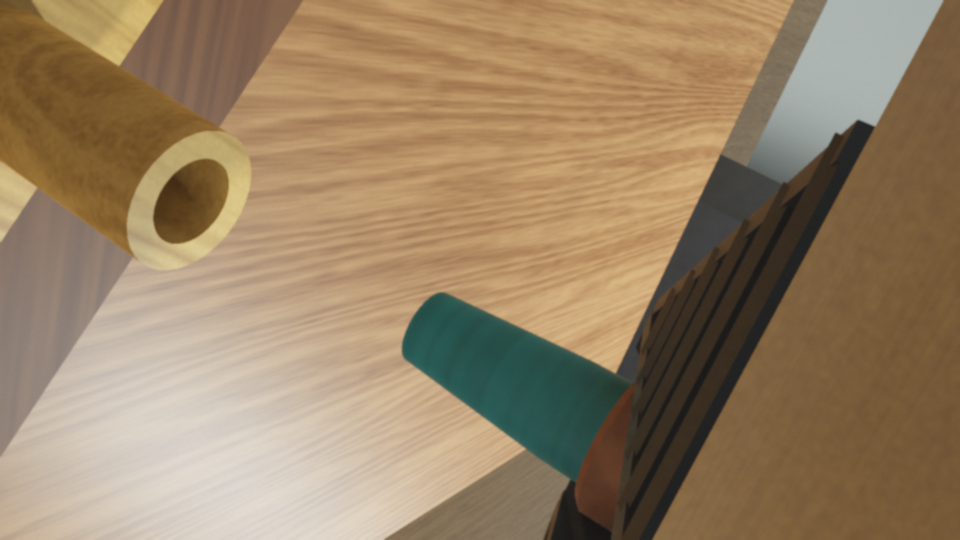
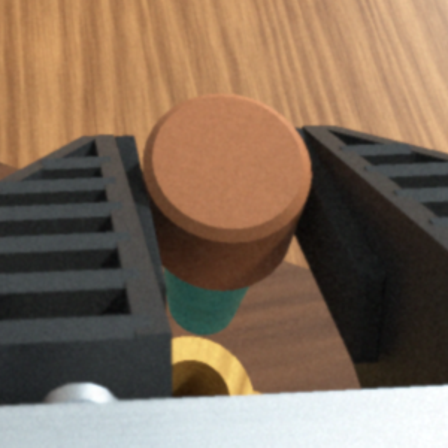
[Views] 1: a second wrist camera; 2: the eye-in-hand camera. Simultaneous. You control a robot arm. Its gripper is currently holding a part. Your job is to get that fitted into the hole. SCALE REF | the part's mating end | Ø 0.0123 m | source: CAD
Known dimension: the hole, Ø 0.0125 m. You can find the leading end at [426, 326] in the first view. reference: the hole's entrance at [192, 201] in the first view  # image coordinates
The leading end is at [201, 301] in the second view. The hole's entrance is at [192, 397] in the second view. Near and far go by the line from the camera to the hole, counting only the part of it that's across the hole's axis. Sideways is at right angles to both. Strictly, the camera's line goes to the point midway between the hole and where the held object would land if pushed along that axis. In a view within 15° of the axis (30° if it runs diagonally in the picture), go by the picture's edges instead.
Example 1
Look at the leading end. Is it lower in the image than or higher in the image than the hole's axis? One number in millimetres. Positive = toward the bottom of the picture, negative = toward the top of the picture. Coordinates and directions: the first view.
-3.0

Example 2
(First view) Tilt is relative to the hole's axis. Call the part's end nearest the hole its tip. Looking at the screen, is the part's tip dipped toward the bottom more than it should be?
Yes

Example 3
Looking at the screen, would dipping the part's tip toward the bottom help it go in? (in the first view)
No

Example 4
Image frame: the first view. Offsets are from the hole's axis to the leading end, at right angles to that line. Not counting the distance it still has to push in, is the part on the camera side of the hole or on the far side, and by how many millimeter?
On the far side, 1.8 mm.

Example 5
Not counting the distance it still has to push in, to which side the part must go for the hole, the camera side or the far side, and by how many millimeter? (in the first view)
To the camera side, 1.8 mm.
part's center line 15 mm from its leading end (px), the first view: [531, 388]
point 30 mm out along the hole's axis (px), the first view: [362, 315]
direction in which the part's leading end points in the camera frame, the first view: [-0.80, -0.44, 0.40]
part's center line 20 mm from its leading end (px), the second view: [212, 241]
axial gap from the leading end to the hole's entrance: 37.0 mm
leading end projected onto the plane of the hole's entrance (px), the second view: [179, 379]
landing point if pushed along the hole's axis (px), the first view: [213, 188]
